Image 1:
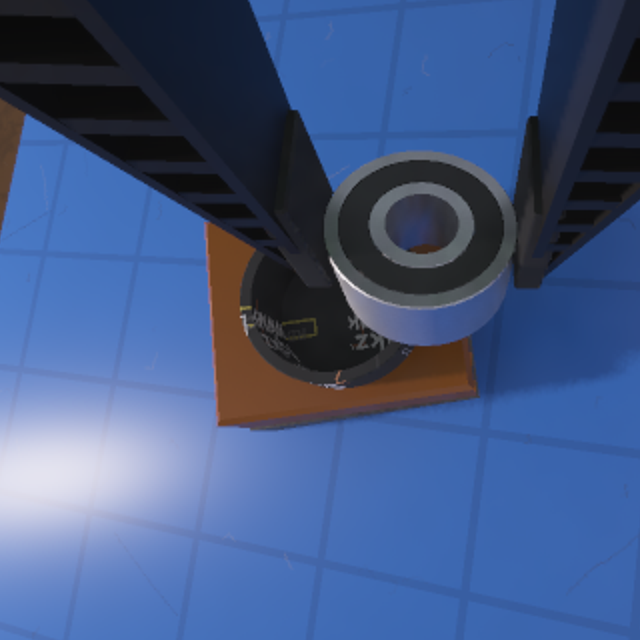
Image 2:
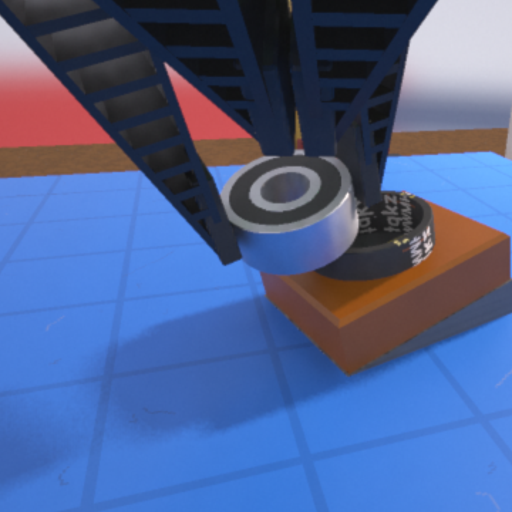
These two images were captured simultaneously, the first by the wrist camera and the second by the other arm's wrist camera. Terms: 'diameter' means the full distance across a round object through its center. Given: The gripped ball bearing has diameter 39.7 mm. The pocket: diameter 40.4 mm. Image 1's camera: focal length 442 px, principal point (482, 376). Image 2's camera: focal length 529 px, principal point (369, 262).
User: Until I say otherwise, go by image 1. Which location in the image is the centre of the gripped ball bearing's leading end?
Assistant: (426, 270)
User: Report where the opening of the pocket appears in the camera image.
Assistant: (329, 293)
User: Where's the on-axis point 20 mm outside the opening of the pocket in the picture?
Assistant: (295, 262)
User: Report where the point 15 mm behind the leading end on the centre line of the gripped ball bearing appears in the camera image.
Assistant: (422, 228)
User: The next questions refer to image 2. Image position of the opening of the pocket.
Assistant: (365, 218)
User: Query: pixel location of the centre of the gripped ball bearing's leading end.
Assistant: (296, 229)
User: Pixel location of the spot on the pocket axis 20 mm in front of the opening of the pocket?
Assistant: (356, 163)
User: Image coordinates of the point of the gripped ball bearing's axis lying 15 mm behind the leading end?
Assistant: (286, 192)
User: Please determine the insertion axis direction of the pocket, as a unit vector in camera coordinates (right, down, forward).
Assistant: [0.14, 0.84, 0.52]
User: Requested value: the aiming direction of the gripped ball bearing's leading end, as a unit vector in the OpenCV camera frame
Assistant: [0.11, 0.70, 0.71]
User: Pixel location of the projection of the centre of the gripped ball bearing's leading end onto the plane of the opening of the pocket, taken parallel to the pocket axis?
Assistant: (300, 246)
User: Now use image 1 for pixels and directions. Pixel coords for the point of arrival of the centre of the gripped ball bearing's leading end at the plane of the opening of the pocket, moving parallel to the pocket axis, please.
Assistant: (429, 279)
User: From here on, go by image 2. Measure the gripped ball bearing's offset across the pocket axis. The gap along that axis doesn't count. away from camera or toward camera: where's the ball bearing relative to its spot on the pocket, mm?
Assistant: toward camera, 11.2 mm
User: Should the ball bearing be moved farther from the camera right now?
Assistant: Yes
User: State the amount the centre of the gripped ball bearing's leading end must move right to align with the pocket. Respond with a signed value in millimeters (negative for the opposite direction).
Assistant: 23.0
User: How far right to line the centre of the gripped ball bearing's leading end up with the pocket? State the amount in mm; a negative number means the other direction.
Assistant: 23.0
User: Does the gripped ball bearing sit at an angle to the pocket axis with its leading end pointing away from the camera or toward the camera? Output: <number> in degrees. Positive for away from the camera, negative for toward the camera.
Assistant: 14
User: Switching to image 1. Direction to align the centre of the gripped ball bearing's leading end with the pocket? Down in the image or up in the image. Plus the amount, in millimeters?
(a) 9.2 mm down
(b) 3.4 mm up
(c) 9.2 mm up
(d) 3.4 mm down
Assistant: d
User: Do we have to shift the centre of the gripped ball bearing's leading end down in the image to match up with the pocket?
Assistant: Yes
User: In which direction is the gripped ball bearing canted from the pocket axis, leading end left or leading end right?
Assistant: Left
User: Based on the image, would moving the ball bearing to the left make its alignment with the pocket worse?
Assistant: No
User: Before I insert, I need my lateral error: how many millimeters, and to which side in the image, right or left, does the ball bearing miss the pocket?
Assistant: 25.3 mm, right
